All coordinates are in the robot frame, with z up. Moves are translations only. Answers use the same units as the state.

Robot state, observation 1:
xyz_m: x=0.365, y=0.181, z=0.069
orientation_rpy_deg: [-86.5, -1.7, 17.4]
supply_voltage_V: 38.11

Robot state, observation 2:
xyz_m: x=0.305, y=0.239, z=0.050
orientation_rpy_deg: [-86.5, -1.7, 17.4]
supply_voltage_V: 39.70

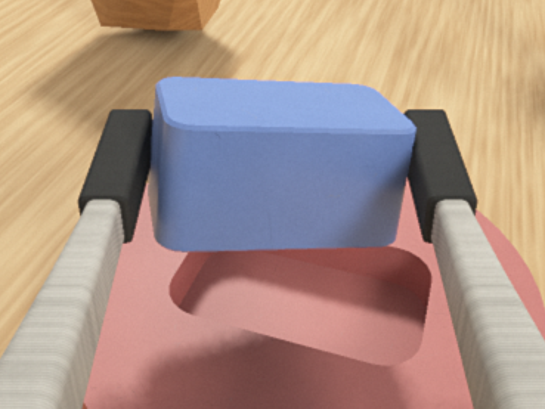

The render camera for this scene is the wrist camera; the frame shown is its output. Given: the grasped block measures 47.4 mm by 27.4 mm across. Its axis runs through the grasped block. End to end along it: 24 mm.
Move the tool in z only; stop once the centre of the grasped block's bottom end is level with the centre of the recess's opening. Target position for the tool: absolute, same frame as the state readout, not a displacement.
x=0.305, y=0.239, z=0.028

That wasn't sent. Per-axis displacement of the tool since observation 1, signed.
x=-0.060, y=0.058, z=-0.019

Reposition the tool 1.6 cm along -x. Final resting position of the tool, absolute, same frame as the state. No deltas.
x=0.289, y=0.239, z=0.050

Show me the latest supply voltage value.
39.70 V
